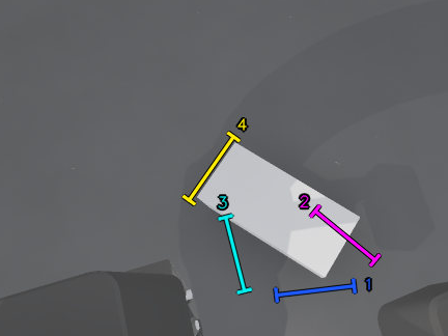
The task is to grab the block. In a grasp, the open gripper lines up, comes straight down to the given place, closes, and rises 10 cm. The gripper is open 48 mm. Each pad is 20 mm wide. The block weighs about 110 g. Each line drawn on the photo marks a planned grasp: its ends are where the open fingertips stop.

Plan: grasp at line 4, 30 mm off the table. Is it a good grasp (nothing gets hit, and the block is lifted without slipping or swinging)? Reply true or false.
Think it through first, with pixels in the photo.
Open fingertips: (189, 200) and (233, 136)
Way in: clear.
The fingers overlap it by 5 mm from their tips.
Width at the pads: 40 mm
Once gripped, the pads press on it head-on.
Weight: about 110 g
Center of mass: (279, 212), 43 mm horizontally from the middle of where it's gripped
The pads can hold that.
Answer: true
